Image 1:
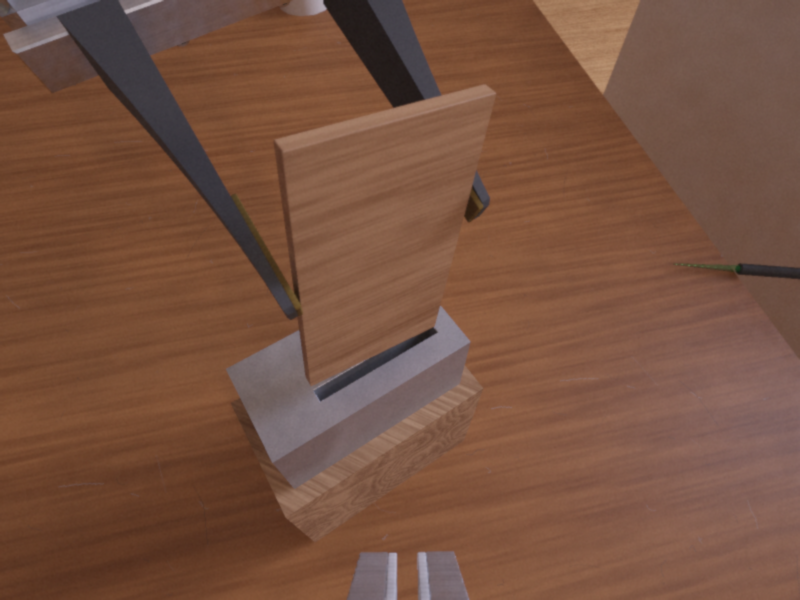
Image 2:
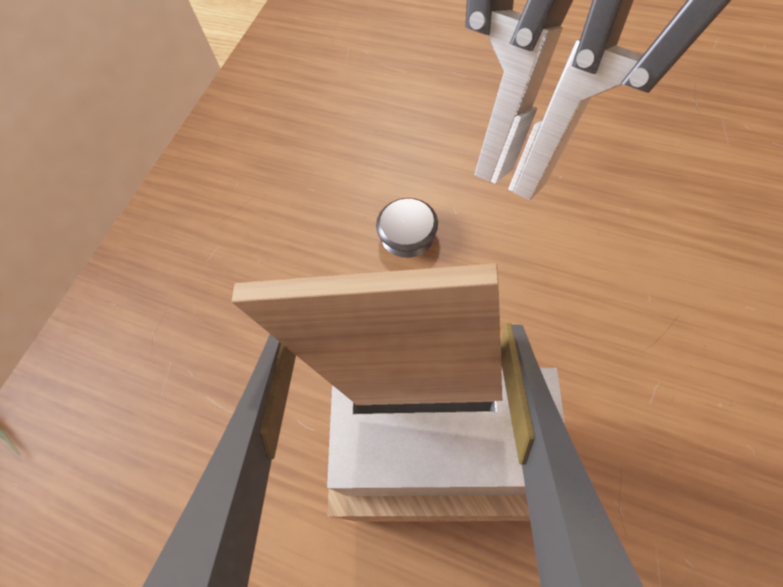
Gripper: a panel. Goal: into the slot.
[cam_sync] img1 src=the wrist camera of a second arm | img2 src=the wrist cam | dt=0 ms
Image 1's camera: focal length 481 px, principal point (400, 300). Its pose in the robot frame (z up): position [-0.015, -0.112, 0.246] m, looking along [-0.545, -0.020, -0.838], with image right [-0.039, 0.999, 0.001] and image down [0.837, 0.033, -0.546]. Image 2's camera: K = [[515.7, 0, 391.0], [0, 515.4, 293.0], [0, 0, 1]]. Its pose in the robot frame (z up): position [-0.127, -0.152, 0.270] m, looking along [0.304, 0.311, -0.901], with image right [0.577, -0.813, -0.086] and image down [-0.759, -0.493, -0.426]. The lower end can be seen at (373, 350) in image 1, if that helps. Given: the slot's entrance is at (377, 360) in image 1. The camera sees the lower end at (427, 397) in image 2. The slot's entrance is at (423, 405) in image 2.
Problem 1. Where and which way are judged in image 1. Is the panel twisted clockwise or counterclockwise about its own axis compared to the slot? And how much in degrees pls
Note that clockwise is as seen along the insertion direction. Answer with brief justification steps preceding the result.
Across its lower end, its midline runs from (308, 382) to (431, 322)
Matched to the slot, that would run from (308, 383) to (430, 321)
So it's rolled about 1° clockwise
Final answer: clockwise, 1°

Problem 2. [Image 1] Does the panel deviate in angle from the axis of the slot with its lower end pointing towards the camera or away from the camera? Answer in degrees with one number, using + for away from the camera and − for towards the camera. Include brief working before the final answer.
Lower end at (373, 350)
50 mm back along its center line: (382, 255)
If it were straight, that would be at (364, 265)
The difference has a component of 9.2 px away from the camera
At about 2.93 px/mm, that's 9.2 / 2.93 = 3.1 mm
Its top leans asin(3.1 / 50) = 4° that way, so its lower end points towards the camera
Final answer: -4

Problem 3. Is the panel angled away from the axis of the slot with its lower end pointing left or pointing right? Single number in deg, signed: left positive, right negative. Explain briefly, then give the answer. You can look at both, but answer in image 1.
Lower end at (373, 350)
50 mm back along its center line: (382, 255)
If it were straight, that would be at (364, 265)
The difference has a component of 18.0 px right
At about 3.71 px/mm, that's 18.0 / 3.71 = 4.9 mm
Its top leans asin(4.9 / 50) = 6° that way, so its lower end points left
Final answer: +6

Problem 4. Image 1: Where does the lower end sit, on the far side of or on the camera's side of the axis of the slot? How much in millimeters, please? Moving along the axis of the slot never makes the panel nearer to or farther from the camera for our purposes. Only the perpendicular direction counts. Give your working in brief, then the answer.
Image 1: lower end at (373, 350), slot at (377, 360)
Image 2: lower end at (427, 397), slot at (423, 405)
Let g be the gap along the axis, d the offset away from image 1's camera, and s the offset to the right in image 1
s ≈ -1.3 mm
In image 1 it looks 3.5 mm out along the axis: 0.44 g + 0.9 d + 0.01 s = 3.5
In image 2 it looks 2.7 mm out along the axis: 0.23 g - 0.82 d + 0.53 s = 2.7
Solving: g = 10.4 mm, d = -1.2 mm
Final answer: camera's side, 1.2 mm

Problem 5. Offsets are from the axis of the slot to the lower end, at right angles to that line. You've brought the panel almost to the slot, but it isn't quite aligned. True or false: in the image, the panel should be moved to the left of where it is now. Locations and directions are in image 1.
False

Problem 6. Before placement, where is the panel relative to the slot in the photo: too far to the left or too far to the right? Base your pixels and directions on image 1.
It's too far to the left.
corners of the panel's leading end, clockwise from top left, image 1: (305, 377), (428, 318), (434, 326), (310, 386)
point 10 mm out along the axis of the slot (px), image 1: (376, 347)
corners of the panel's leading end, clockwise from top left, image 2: (356, 393), (501, 389), (502, 401), (356, 405)
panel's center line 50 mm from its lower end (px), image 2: (400, 353)
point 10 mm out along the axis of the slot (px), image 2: (422, 399)
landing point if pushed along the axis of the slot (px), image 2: (428, 404)
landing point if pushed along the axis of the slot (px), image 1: (374, 363)

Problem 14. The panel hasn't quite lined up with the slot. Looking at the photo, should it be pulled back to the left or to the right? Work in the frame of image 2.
It should be pulled back to the left.

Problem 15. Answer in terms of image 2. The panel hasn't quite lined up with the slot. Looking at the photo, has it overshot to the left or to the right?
It has overshot to the right.
